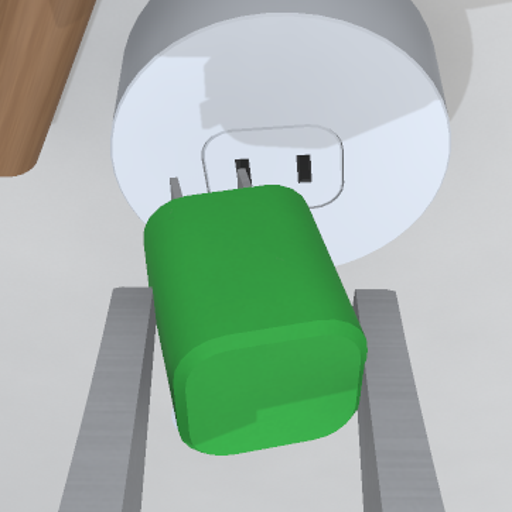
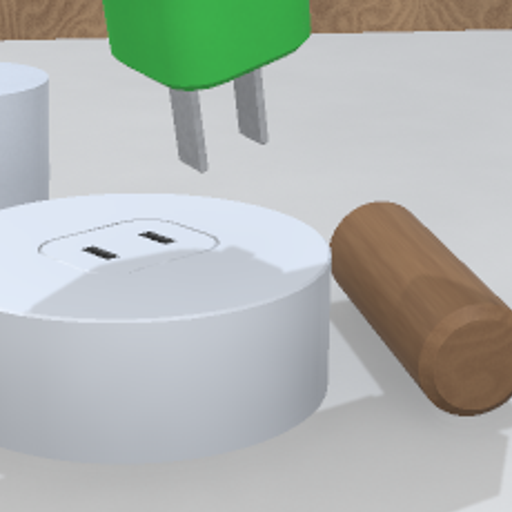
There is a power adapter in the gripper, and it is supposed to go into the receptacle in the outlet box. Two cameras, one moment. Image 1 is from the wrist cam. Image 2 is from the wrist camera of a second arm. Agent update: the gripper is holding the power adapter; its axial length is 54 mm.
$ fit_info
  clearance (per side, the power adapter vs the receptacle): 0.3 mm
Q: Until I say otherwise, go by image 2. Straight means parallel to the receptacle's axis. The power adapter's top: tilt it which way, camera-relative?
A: Away from the camera.
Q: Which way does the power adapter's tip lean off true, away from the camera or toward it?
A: Away
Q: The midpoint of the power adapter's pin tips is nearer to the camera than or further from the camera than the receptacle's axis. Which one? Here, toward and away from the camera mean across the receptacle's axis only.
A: nearer
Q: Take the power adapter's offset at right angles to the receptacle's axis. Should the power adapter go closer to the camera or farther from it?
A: Farther
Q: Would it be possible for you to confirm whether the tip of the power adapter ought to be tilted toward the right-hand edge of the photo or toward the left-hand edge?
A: It ought to be tilted toward the left-hand edge.
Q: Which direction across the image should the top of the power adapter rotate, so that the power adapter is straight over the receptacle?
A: Right
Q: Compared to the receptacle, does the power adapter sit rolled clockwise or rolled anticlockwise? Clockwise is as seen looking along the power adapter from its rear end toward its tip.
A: clockwise
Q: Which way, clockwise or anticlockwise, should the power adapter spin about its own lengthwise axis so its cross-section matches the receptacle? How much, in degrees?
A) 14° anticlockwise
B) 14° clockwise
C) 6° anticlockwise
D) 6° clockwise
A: C
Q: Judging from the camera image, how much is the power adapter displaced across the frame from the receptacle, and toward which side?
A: 16.6 mm toward the right
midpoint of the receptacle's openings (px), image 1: [273, 170]
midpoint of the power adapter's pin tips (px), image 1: [207, 185]
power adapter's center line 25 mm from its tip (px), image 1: [234, 271]
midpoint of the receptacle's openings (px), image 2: [129, 245]
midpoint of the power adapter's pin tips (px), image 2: [224, 152]
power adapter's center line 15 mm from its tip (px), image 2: [213, 68]
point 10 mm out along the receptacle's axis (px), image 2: [127, 188]
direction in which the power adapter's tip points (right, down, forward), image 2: [0.10, 0.72, 0.68]
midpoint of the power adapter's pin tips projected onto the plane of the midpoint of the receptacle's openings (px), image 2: [224, 247]
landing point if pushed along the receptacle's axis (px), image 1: [210, 129]
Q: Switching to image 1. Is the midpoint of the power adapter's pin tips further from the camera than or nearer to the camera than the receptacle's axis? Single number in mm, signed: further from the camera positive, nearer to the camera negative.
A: -10.6
